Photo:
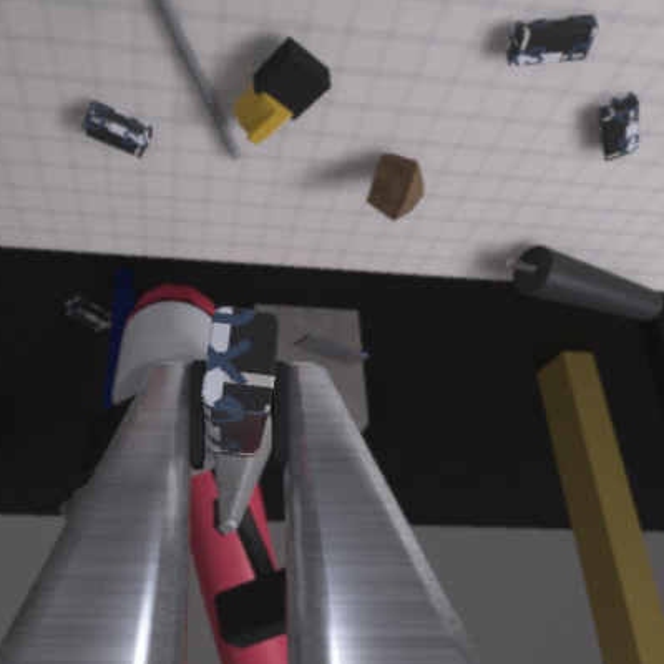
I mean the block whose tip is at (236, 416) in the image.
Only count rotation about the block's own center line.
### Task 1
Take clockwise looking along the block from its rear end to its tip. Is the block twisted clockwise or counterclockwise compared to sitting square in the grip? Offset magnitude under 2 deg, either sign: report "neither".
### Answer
clockwise
